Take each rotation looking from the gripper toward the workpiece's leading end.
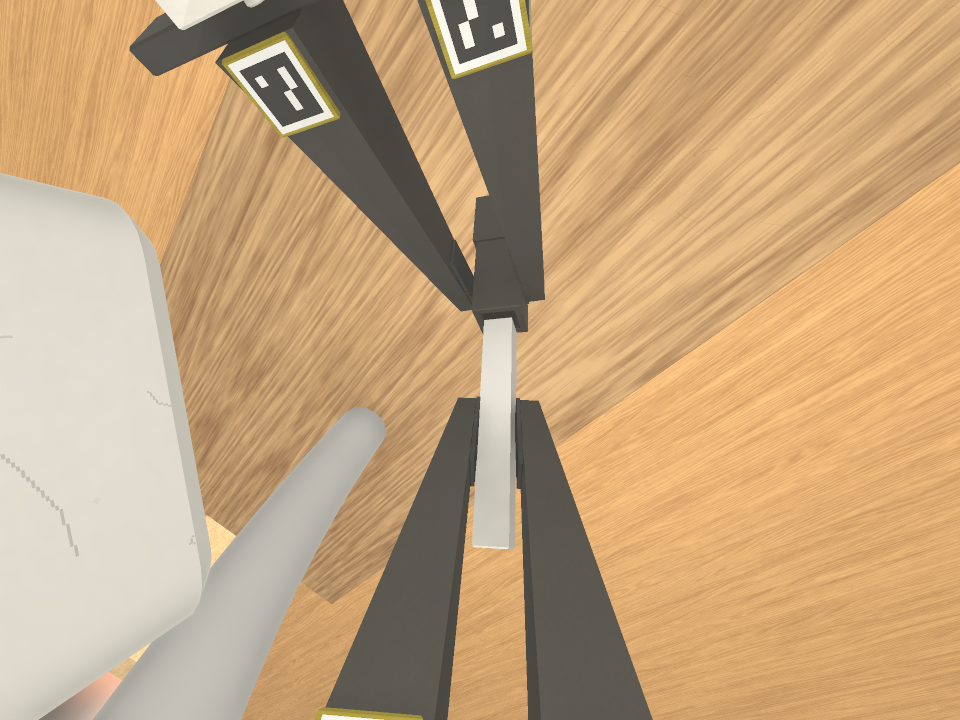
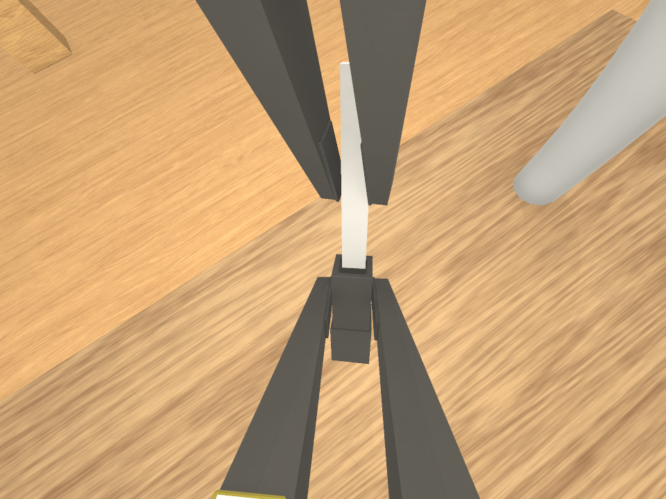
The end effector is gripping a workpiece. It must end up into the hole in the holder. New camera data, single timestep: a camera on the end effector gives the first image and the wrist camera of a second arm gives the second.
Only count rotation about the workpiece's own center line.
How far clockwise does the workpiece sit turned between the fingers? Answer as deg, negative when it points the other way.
-12.4
